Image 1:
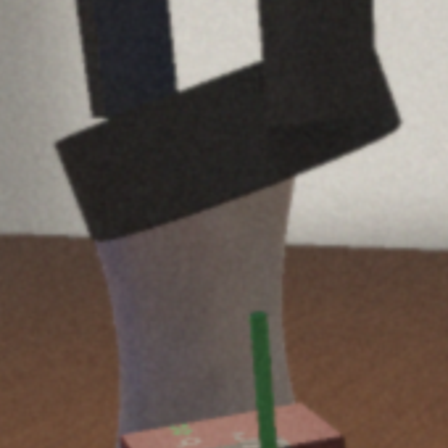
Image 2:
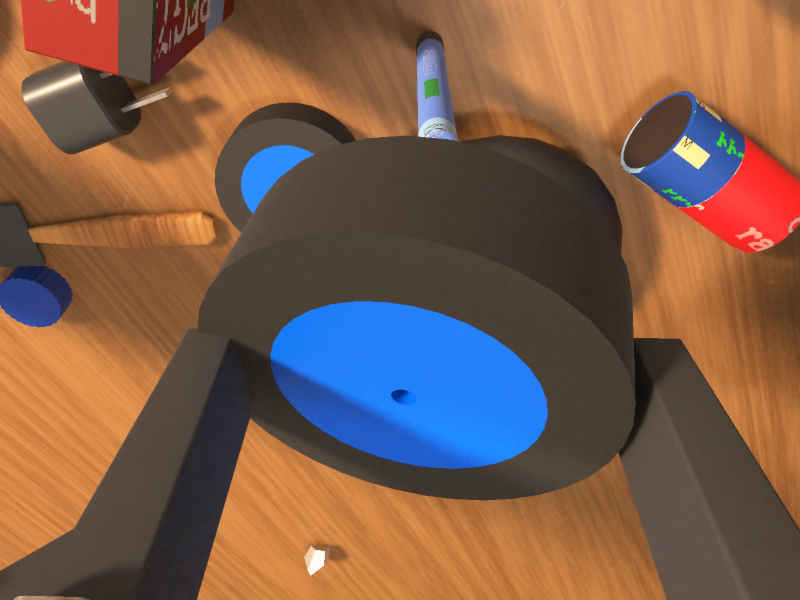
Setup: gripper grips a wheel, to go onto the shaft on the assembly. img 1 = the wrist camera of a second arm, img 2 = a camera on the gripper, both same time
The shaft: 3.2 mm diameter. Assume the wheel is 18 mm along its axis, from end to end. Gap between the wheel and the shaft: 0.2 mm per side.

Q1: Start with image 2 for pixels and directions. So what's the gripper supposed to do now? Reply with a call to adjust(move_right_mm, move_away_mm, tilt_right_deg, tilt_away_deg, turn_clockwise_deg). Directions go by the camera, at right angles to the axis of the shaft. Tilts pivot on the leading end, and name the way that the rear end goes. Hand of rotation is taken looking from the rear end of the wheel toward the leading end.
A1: adjust(3.2, 2.4, 13, -10, 0)
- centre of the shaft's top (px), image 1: (258, 312)
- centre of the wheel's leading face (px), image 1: (247, 183)
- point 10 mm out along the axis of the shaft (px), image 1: (253, 255)
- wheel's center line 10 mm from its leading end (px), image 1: (227, 128)
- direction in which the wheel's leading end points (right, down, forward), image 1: [0.35, 0.93, 0.09]
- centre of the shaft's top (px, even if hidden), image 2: (446, 236)
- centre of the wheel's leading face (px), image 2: (430, 298)
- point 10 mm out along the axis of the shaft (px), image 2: (448, 266)
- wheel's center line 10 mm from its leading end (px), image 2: (416, 349)
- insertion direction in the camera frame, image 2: [0.02, -0.59, 0.80]
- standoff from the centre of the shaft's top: 21.9 mm
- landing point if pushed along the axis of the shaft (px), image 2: (427, 225)
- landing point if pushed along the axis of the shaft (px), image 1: (257, 307)
